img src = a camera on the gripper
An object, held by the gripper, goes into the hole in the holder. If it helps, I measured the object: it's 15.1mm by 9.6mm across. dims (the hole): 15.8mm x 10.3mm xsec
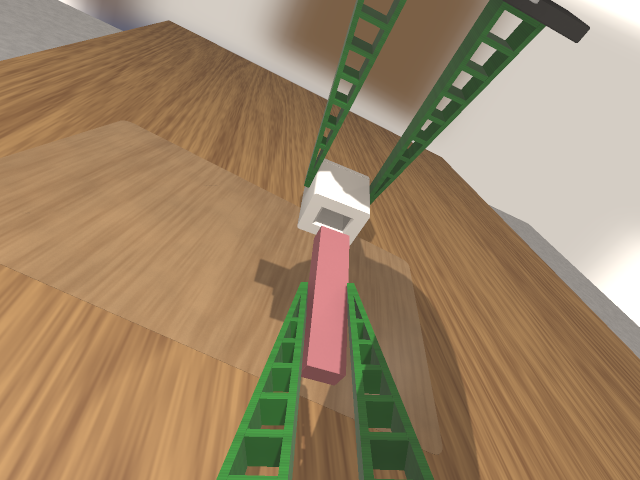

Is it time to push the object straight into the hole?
Yes. It's lined up and straight, so push it straight in.

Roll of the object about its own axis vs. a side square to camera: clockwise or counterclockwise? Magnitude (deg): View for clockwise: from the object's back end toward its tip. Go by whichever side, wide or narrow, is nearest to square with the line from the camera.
Clockwise, 21°

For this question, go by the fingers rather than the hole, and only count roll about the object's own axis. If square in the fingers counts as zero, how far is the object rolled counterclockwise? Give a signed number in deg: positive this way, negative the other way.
-23

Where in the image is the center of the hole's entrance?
(332, 221)

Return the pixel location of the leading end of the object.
(331, 236)

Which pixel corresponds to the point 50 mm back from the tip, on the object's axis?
(325, 323)

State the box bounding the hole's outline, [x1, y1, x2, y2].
[315, 209, 351, 232]

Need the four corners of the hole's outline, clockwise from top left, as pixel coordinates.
(322, 209), (351, 219), (342, 232), (315, 222)

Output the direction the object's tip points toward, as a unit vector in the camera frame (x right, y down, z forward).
[0.07, -0.70, 0.71]

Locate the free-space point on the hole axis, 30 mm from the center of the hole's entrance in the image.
(329, 264)

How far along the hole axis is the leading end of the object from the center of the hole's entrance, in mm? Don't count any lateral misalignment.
11.6 mm

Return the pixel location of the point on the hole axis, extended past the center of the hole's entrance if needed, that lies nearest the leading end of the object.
(331, 236)

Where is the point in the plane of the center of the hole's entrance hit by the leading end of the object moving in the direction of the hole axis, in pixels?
(332, 221)
